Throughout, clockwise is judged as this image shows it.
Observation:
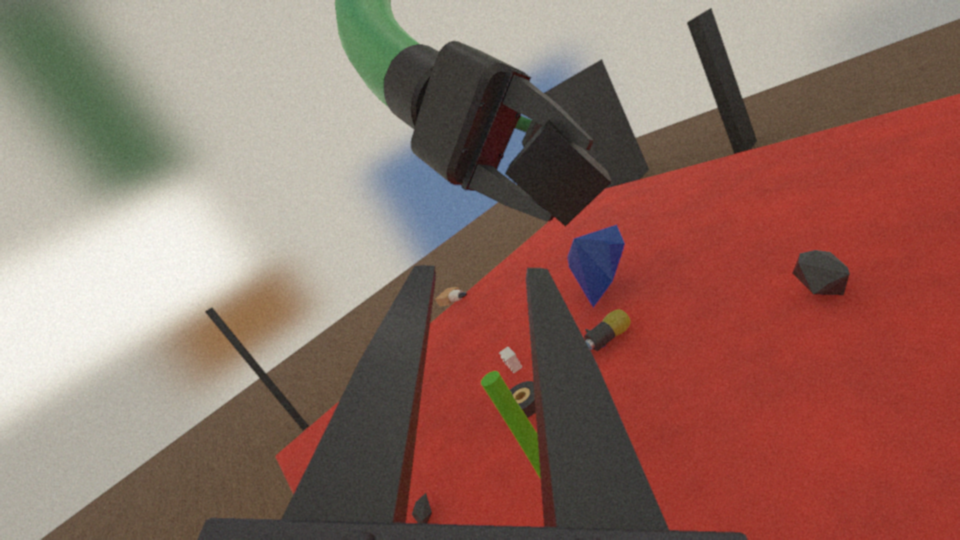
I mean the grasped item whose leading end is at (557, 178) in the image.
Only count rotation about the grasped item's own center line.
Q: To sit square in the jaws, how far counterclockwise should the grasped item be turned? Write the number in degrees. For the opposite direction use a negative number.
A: 17
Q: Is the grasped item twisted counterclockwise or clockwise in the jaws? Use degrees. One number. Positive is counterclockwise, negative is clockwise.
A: -17
